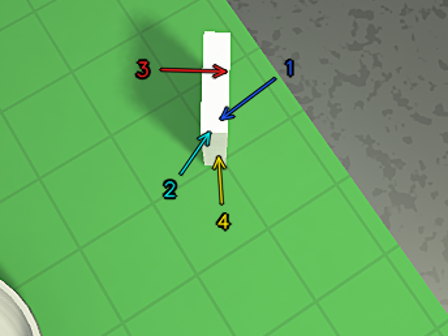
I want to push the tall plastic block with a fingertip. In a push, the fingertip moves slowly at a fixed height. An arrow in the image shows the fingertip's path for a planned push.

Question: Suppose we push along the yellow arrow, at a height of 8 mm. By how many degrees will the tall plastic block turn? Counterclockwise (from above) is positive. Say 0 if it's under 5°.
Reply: 0
